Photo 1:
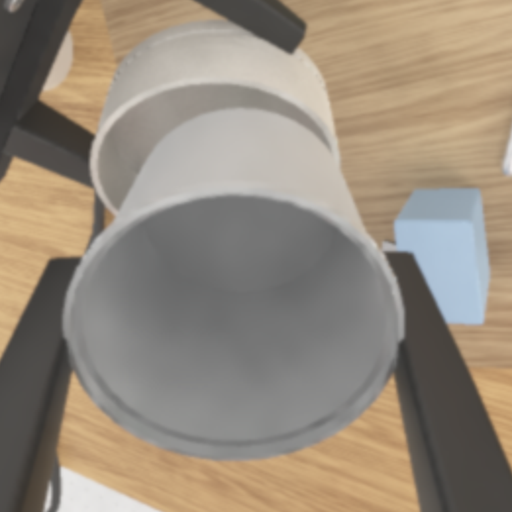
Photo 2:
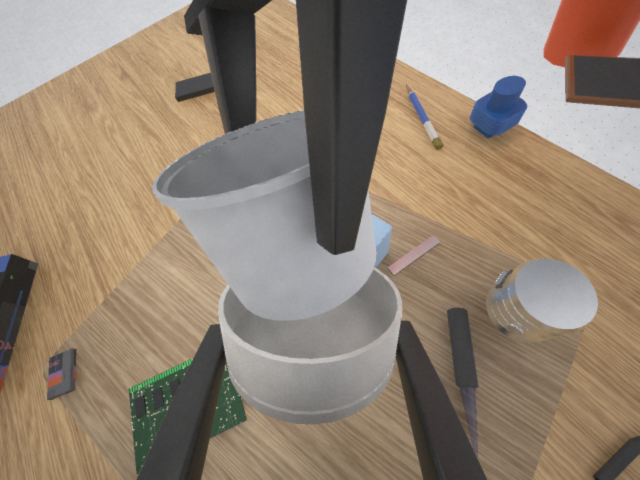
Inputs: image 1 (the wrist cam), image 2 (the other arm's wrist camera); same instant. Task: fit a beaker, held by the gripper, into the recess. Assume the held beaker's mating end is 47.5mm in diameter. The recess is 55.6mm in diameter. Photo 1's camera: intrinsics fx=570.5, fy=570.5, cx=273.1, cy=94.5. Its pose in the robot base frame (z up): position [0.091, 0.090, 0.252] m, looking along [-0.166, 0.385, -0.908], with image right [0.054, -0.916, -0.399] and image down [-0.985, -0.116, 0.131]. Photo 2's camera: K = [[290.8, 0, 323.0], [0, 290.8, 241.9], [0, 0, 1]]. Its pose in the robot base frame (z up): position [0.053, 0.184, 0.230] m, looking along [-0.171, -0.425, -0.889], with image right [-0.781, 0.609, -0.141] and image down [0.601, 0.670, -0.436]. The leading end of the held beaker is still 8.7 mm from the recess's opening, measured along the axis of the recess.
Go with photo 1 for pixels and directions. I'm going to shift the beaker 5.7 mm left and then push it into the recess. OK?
Not yet. Tilt the beaker's rear end 2° right and 19° away from the camera, pivoting on its leading end. Then make that move, and guide it straight in.
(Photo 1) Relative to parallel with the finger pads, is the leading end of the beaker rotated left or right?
Right
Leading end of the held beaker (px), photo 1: [241, 206]
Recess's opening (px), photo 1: [217, 176]
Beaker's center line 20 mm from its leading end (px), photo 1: [239, 259]
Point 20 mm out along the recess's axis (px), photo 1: [215, 246]
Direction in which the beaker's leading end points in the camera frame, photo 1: [-0.03, -0.33, 0.94]
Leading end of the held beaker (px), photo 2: [304, 261]
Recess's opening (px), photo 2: [311, 292]
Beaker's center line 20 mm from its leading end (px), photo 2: [285, 211]
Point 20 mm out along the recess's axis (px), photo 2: [310, 237]
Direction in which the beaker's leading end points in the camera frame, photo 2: [0.25, 0.78, 0.58]
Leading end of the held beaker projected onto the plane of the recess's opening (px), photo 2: [305, 283]
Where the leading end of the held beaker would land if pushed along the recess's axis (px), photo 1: [241, 177]
